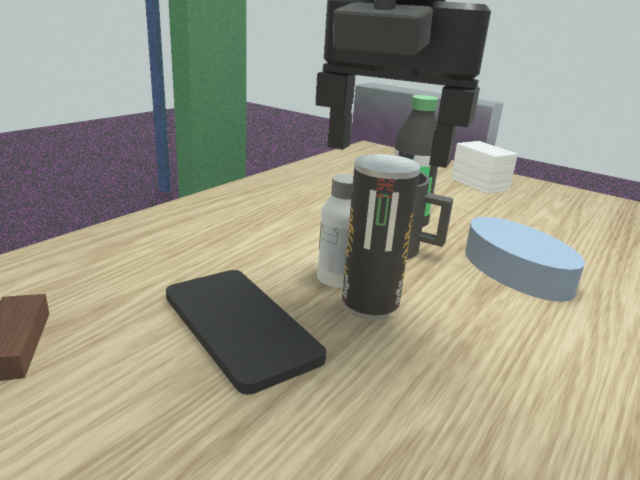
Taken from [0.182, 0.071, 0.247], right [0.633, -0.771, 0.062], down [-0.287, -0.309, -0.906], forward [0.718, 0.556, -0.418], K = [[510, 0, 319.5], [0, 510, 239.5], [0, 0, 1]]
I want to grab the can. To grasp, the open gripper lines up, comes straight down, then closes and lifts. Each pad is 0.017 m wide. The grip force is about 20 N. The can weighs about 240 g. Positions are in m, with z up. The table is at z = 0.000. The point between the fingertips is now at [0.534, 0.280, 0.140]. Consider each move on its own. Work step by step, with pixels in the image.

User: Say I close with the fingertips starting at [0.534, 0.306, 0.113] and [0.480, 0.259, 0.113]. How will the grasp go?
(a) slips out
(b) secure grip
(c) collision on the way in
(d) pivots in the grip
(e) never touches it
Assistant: Open fingertips: [357, 179] and [368, 209]
Their height above the table: 0.113 m
Way in: a finger hits the can at [369, 155].
Answer: c

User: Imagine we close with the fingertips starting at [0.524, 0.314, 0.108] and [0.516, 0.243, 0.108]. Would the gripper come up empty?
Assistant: Open fingertips: [342, 184] and [410, 209]
Their height above the table: 0.108 m
Way in: clear.
The fingers overlap it by 0.026 m from their tips.
Width at the pads: 0.051 m
Once gripped, the pads press on it about 10° from head-on.
Weight: about 240 g
Center of mass: [378, 238], 0.013 m horizontally from the middle of where it's gripped
The pads can hold that.
Answer: No.

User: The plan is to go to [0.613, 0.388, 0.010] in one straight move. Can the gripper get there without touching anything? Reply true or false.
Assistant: Path of the gripper's tip: [387, 155] to [331, 233]
Height above the table: 0.140 m to 0.010 m
After 0.021 m, a finger hits the can at [419, 167].
Answer: false

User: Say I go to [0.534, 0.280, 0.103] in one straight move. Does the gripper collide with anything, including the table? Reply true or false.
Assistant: Path of the gripper's tip: [387, 155] to [382, 198]
Height above the table: 0.140 m to 0.103 m
Nothing is in the way.
Answer: false

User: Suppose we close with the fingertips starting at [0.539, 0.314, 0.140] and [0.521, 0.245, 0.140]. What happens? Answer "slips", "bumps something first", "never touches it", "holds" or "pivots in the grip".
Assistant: Open fingertips: [357, 145] and [417, 168]
Their height above the table: 0.140 m
Way in: clear.
Between the pads: nothing. They close 0.006 m short of it.
Answer: never touches it

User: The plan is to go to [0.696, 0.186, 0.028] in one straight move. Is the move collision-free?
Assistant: Path of the gripper's tip: [387, 155] to [536, 254]
Height above the table: 0.140 m to 0.028 m
After 0.019 m, a finger hits the can at [359, 156].
Answer: No

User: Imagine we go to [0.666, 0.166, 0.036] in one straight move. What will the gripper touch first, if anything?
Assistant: Path of the gripper's tip: [387, 155] to [548, 263]
Height above the table: 0.140 m to 0.036 m
After 0.016 m, a finger hits the can at [357, 157].
Answer: The can
